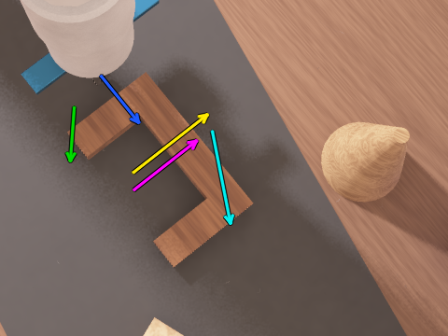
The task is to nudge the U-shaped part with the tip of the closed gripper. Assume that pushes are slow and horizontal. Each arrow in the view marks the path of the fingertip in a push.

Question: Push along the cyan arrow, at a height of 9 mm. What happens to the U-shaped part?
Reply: It slides, and turns clockwise by about 15° (seen from above).
